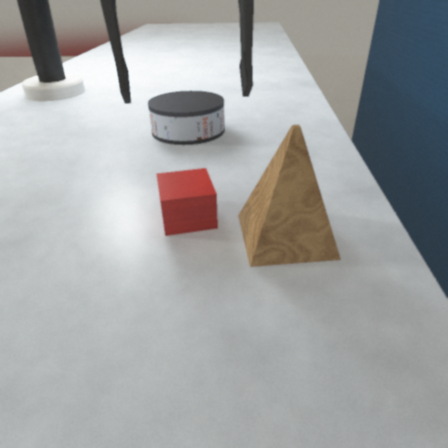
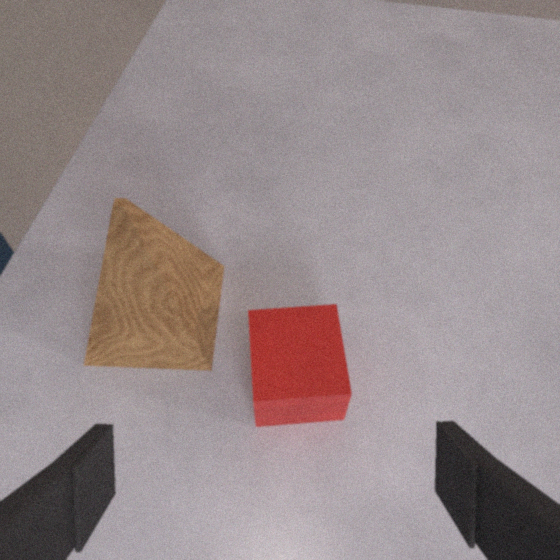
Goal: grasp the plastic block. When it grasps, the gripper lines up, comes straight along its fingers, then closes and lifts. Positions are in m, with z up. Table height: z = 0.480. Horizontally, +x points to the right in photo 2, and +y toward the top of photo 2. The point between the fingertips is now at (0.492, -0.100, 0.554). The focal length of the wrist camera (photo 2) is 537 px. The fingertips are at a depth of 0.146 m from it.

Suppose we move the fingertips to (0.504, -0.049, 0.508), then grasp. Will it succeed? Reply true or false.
true

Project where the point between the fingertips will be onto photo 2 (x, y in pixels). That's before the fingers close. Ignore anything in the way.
(308, 360)

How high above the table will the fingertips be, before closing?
0.028 m

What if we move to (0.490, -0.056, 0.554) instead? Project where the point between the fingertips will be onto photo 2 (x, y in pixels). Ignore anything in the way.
(270, 317)

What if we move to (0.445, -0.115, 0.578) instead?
(63, 492)

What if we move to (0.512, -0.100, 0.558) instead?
(352, 453)

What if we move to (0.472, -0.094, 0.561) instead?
(202, 427)

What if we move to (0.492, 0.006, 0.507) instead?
(276, 252)

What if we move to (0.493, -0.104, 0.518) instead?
(279, 501)

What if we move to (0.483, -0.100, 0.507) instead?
(252, 497)

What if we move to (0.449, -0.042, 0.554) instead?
(149, 279)
